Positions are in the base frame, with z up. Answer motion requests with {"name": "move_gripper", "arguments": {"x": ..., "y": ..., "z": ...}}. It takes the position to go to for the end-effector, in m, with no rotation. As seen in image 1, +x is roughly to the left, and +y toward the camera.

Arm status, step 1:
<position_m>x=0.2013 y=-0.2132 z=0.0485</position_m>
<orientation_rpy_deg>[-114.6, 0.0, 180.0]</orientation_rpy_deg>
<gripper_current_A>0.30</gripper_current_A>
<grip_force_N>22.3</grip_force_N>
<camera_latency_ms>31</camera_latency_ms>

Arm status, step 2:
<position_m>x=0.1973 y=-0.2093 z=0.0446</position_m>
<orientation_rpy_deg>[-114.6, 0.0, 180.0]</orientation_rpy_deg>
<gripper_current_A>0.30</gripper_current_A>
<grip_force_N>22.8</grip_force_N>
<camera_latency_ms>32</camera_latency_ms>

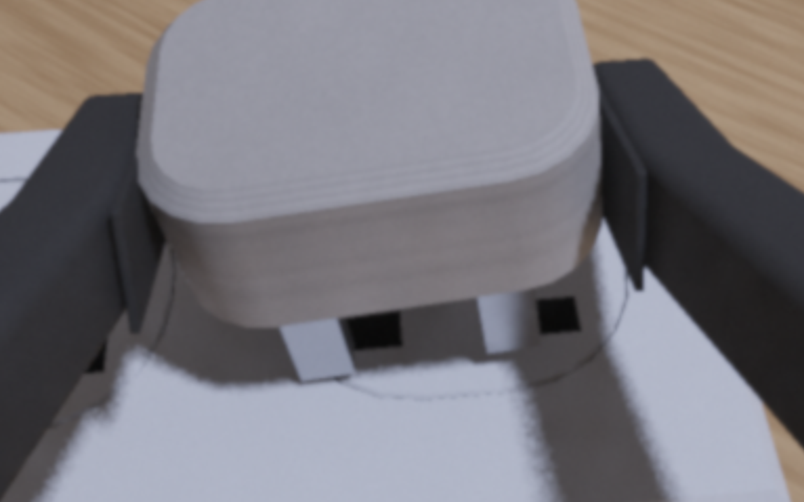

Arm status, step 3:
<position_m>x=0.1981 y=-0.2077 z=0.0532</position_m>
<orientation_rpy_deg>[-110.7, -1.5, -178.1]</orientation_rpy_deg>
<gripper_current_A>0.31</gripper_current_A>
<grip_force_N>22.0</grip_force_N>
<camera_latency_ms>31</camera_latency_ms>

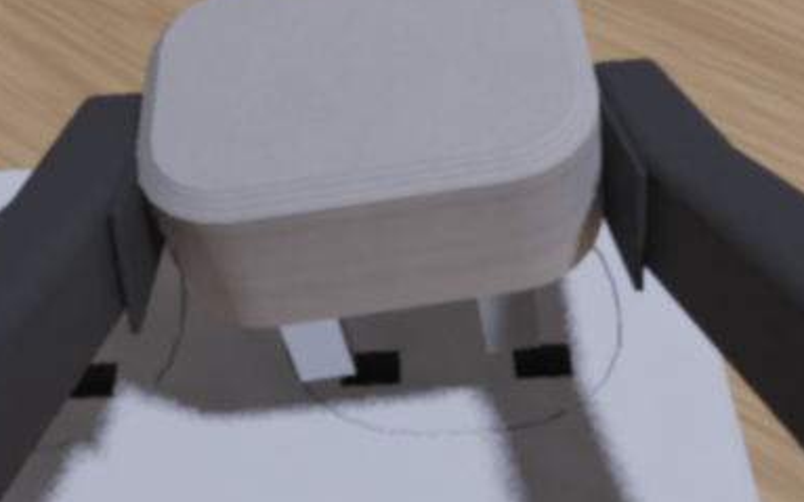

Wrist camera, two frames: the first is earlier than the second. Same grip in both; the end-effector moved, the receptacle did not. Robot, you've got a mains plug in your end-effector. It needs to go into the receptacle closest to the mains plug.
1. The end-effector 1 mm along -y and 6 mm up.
{"name": "move_gripper", "arguments": {"x": 0.1981, "y": -0.2087, "z": 0.0592}}
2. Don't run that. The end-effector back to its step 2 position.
{"name": "move_gripper", "arguments": {"x": 0.1973, "y": -0.2093, "z": 0.0446}}
